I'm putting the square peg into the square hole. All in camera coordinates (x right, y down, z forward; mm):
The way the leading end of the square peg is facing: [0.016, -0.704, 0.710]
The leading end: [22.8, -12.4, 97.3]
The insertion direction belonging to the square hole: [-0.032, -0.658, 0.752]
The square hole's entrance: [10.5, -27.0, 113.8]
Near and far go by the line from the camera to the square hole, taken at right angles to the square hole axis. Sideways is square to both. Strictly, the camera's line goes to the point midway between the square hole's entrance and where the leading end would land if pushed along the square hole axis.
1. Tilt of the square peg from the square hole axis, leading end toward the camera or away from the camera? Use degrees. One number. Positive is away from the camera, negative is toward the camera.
-2
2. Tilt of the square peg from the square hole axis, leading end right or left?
Right
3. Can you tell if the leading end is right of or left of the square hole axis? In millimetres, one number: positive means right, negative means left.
10.9
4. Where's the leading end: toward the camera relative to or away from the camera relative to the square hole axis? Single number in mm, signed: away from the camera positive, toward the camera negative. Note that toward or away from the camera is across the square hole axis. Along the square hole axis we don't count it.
4.1
